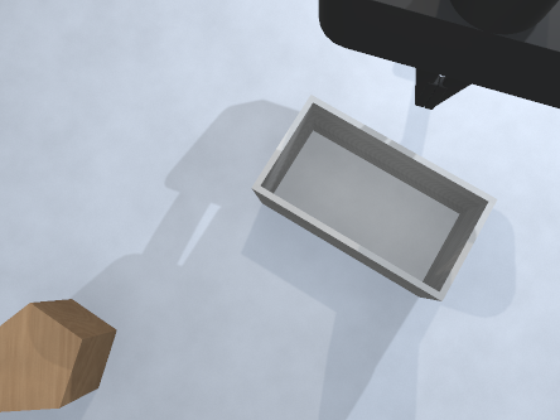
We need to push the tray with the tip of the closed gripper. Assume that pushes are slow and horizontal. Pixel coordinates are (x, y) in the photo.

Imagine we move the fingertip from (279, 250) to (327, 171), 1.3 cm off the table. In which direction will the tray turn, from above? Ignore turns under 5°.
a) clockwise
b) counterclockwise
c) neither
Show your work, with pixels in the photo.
In the photo, it goes mostly up.
The center of mass is at (367, 203).
The push's line passes left of the center of mass.
Pushing up, left of the center of mass, turns it clockwise.
Answer: a
